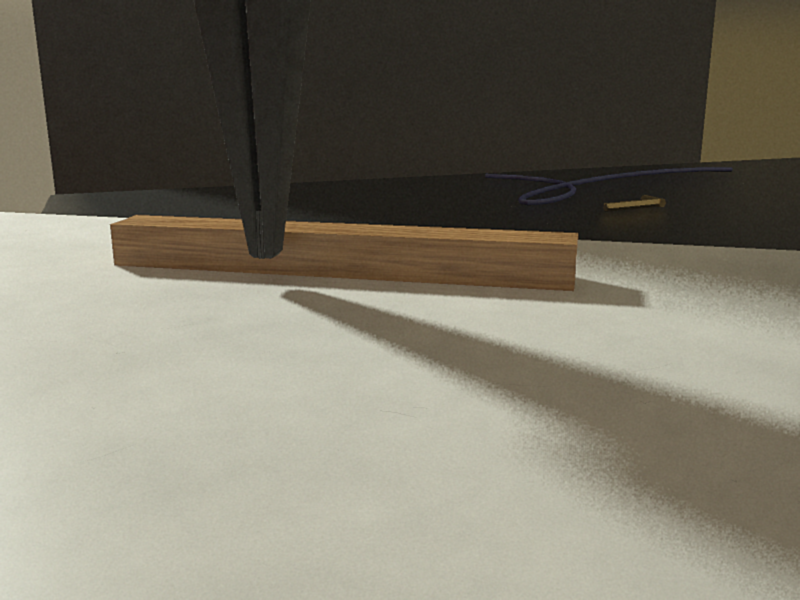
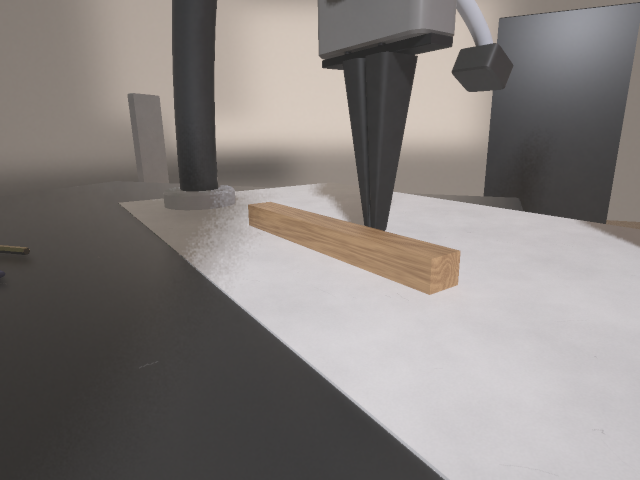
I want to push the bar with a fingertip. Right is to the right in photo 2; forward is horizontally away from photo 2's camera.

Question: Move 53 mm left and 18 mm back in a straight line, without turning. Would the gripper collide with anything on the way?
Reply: Yes.
